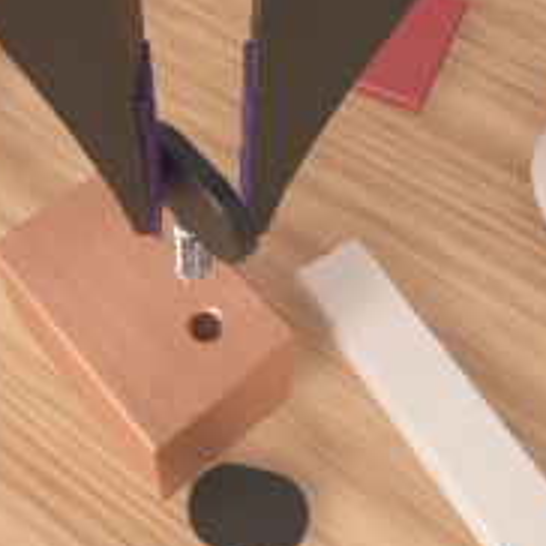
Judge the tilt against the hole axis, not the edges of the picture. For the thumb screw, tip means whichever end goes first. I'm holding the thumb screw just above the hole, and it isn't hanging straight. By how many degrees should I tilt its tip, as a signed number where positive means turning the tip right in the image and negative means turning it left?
2°
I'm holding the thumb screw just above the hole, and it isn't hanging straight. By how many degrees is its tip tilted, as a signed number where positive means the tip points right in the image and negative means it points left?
-2°
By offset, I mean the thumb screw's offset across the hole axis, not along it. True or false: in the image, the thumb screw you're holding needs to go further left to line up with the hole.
False
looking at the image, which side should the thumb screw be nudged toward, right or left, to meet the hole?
right
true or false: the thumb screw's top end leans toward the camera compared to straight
true
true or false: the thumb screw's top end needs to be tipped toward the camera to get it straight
false
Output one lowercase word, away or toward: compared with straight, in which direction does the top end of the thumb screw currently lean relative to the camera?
toward
